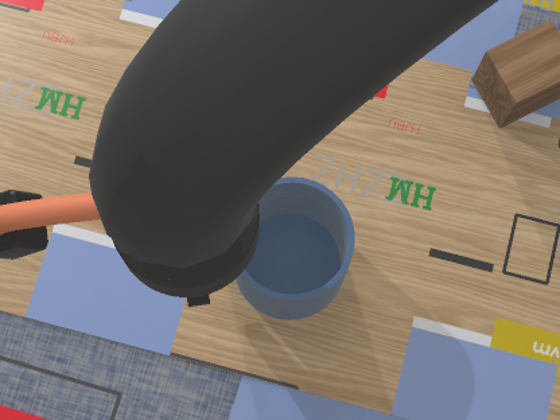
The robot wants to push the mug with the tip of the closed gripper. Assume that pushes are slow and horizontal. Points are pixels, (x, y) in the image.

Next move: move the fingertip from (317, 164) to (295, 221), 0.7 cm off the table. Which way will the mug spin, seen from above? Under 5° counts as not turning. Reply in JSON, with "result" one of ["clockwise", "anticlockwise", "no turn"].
{"result": "no turn"}

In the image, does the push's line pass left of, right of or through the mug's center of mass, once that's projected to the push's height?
Through it

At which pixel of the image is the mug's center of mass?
(283, 247)

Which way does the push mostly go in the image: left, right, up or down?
down
